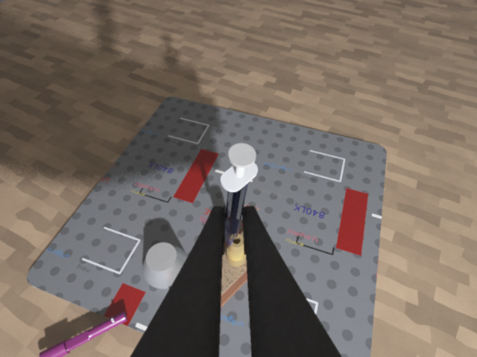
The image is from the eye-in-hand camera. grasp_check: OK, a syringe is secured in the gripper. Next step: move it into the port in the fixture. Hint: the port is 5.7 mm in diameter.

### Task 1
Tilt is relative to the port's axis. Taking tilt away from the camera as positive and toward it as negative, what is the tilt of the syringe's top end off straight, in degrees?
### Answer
-6.8°
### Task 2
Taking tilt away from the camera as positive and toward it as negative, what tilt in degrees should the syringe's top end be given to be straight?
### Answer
+6.8°
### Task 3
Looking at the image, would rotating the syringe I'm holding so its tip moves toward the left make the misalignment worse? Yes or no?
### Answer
Yes
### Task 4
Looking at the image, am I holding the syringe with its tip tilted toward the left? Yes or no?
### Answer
Yes
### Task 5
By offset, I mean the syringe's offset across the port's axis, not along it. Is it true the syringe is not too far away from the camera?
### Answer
Yes
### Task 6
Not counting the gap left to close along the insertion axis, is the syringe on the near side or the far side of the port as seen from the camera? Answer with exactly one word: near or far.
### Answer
near
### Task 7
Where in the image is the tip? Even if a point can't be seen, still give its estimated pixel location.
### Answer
(229, 243)
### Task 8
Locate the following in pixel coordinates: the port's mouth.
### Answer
(236, 240)
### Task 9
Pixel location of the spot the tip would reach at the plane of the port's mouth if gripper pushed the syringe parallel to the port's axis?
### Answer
(229, 243)
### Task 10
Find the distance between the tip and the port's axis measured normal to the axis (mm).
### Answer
5.3 mm
